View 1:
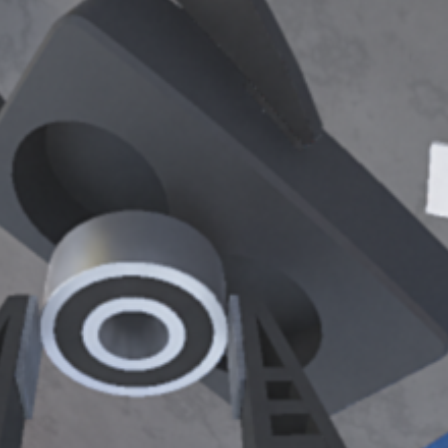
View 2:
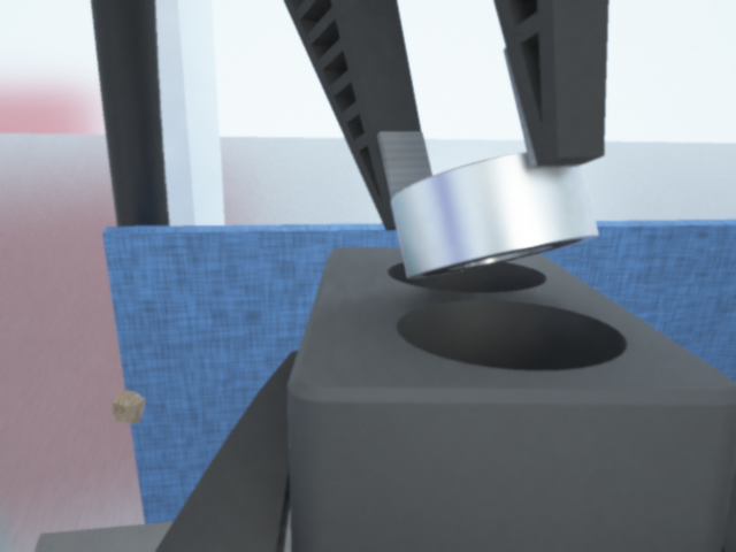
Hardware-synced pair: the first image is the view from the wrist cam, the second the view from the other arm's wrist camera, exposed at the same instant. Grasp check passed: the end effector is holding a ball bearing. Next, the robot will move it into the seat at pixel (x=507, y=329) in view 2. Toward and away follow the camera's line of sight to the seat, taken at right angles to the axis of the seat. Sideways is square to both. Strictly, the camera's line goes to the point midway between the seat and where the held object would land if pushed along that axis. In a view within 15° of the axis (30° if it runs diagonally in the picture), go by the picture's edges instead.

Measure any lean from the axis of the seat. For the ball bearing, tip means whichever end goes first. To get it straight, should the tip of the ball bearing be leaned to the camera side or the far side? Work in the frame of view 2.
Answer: Lean it 14° to the far side.
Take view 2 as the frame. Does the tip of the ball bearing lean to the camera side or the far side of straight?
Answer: It leans to the camera side, by 14°.
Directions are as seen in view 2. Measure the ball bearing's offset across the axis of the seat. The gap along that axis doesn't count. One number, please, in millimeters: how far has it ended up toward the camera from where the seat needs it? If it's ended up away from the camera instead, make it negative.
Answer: -22 mm
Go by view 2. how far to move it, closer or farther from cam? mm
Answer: closer, 22 mm
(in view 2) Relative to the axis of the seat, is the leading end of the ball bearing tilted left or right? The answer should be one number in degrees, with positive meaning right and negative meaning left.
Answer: 16
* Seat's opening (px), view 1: (87, 197)
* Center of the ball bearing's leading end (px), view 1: (135, 282)
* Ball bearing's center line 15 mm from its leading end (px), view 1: (134, 326)
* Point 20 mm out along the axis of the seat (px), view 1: (49, 246)
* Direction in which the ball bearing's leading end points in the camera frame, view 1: [0.00, -0.73, 0.69]
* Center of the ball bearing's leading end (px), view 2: (499, 258)
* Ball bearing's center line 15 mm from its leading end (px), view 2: (485, 194)
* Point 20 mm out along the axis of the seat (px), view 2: (513, 226)
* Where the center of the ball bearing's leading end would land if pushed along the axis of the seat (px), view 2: (497, 299)
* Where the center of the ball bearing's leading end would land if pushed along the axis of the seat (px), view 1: (150, 258)
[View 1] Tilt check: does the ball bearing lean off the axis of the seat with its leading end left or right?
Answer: Left
